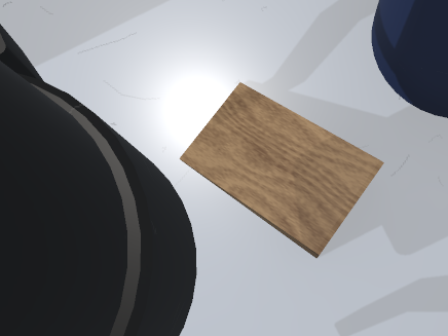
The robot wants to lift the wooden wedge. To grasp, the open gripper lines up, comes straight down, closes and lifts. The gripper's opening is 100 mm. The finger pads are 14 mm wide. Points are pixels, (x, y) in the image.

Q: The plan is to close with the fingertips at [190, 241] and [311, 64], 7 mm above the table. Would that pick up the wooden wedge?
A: Yes.
